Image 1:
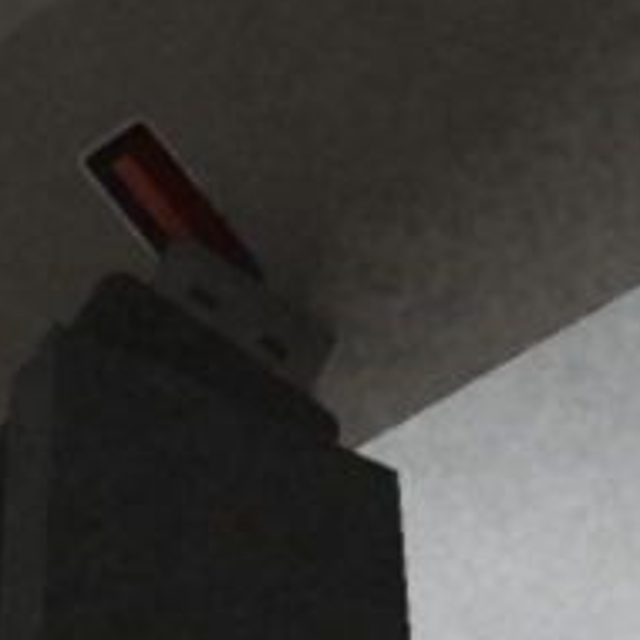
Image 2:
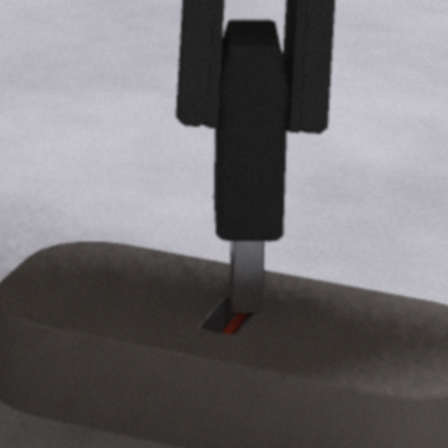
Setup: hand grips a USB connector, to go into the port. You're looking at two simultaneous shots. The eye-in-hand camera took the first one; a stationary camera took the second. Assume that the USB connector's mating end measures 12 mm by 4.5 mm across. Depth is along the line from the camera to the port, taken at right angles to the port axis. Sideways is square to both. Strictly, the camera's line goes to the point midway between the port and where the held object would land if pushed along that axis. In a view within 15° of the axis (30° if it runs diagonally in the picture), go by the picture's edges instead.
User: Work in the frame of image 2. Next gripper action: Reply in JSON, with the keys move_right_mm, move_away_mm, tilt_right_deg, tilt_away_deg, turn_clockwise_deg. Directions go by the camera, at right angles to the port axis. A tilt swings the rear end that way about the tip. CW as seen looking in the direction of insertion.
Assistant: {"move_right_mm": -2.0, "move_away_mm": -6.8, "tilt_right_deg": 3, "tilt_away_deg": 1, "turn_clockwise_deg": 19}
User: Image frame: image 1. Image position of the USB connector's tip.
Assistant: [242, 308]
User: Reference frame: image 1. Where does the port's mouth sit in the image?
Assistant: [175, 218]
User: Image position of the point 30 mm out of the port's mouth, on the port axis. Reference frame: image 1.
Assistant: [29, 467]
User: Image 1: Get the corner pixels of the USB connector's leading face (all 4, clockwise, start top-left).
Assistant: [181, 227], [340, 337], [302, 387], [145, 279]
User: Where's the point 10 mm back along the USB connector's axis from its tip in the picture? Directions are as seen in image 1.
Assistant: [201, 380]
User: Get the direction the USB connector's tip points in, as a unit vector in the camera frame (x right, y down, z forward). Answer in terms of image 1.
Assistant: [0.28, -0.54, 0.79]
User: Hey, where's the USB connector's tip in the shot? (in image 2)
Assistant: [245, 296]
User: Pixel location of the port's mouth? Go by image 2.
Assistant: [230, 315]
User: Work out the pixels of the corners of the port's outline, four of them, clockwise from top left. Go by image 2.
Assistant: [226, 296], [260, 303], [234, 335], [199, 329]
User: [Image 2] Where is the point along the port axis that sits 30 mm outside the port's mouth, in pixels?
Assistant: [244, 117]
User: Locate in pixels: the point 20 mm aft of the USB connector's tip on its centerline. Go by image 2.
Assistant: [249, 168]
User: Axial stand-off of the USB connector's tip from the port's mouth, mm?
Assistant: 0.4 mm
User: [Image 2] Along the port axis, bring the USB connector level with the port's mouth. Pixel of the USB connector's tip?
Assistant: [245, 298]
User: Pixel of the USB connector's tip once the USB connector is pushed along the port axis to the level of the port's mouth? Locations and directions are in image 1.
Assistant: [243, 305]
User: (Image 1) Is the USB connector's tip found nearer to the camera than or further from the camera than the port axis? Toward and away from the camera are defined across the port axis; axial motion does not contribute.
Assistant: further
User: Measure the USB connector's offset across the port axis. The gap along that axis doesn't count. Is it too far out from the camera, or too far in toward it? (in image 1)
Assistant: Too far out from the camera, 3.1 mm.
